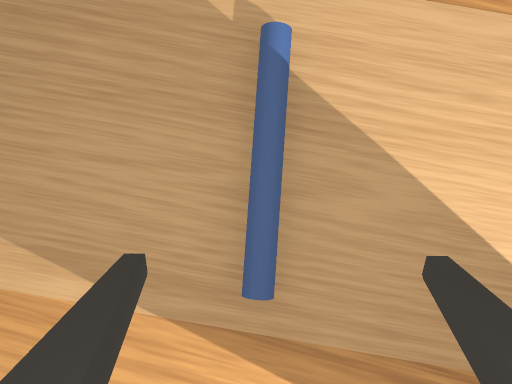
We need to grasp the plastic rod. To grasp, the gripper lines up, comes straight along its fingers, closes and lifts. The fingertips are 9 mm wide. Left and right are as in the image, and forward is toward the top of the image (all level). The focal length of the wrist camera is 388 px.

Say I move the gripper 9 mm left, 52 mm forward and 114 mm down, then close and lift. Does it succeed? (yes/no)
yes

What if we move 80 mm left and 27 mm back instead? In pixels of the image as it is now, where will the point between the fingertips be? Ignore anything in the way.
[22, 353]

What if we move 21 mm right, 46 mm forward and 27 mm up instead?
[379, 89]
